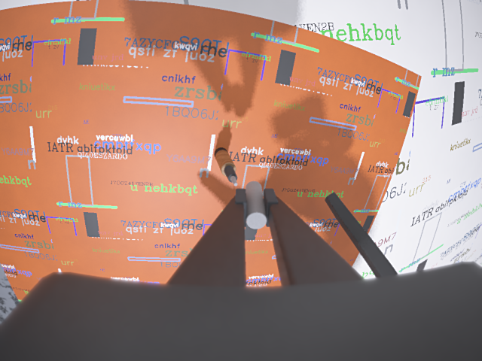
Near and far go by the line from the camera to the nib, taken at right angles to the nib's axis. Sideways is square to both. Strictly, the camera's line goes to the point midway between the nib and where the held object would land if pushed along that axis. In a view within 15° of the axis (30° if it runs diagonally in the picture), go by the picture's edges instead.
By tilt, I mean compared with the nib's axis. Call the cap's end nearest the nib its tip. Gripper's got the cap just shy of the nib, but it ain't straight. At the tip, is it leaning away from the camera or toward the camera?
Away

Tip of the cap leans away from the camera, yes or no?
Yes

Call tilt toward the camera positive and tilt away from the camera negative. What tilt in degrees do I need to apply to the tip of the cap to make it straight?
+7°

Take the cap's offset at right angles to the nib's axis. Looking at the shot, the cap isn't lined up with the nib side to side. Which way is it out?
Right

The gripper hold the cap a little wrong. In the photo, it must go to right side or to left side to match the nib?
Left side

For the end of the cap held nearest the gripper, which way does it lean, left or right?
left

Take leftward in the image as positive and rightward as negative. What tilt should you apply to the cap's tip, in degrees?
12°

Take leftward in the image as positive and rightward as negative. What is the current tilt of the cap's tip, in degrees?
-12°
